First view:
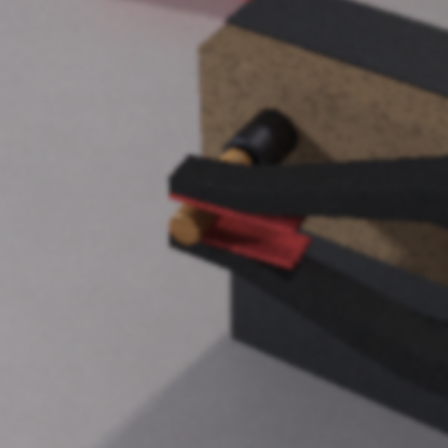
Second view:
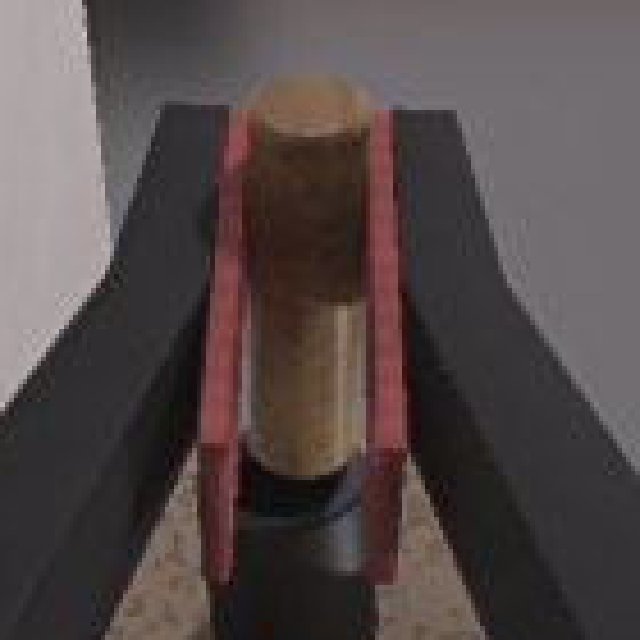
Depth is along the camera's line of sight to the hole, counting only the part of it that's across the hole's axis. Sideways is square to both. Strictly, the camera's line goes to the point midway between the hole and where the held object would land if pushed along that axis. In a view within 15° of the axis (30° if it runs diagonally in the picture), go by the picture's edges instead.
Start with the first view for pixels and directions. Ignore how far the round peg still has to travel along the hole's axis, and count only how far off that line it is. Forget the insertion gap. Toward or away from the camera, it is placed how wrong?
Too much toward the camera
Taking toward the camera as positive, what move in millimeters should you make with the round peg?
-1.5 mm
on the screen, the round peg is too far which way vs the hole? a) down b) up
b
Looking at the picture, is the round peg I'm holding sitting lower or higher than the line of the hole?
higher
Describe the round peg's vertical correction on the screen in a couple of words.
Move it down
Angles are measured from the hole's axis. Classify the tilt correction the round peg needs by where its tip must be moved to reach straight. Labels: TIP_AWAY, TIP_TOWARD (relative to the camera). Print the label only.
TIP_TOWARD
